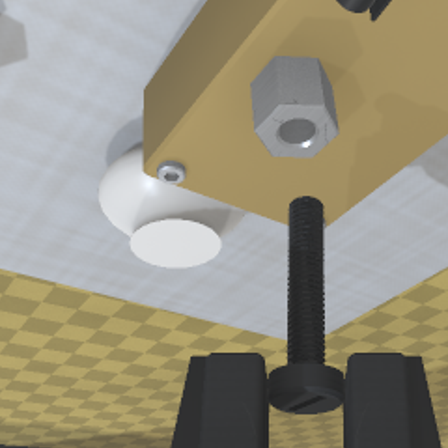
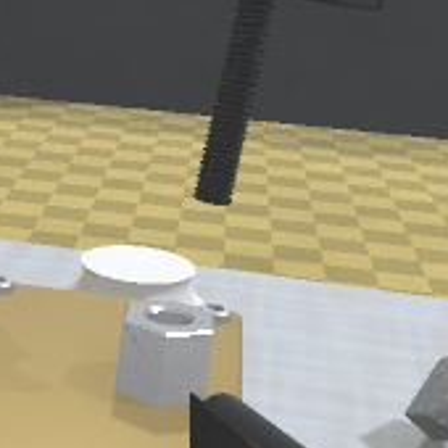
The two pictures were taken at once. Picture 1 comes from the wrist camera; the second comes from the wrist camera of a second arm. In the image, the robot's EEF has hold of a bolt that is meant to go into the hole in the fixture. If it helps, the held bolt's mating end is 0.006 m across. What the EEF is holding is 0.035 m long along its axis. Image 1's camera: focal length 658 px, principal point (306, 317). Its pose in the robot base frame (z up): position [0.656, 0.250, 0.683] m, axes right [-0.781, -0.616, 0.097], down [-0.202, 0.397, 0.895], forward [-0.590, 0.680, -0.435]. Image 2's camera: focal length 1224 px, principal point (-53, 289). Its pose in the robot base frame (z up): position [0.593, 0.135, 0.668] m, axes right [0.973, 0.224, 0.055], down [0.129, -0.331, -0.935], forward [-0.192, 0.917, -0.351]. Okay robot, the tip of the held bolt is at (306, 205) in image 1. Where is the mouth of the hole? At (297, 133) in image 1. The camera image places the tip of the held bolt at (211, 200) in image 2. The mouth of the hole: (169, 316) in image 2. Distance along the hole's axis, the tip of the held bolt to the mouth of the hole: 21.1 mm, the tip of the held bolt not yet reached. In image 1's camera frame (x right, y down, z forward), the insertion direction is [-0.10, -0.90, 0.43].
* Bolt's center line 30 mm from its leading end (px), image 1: (306, 371)
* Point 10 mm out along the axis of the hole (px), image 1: (302, 175)
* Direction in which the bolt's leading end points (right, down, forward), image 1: [0.00, -0.90, 0.44]
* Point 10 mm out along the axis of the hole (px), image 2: (176, 257)
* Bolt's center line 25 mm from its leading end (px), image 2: (248, 34)
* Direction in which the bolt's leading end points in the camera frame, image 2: [-0.15, 0.94, 0.31]
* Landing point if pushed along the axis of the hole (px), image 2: (194, 329)
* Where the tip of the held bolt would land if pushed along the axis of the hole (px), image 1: (294, 110)

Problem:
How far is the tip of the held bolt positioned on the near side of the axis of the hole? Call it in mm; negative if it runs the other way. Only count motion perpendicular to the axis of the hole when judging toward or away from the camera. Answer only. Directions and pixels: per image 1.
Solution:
6.2

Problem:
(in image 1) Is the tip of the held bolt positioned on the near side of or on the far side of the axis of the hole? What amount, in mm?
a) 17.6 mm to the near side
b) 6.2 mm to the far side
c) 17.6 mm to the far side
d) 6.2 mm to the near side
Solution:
d

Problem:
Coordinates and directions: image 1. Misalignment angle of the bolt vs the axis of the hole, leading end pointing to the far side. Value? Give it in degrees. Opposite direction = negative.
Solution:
0.8

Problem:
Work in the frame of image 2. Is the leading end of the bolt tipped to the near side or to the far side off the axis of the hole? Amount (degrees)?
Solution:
Near side, 3.1°
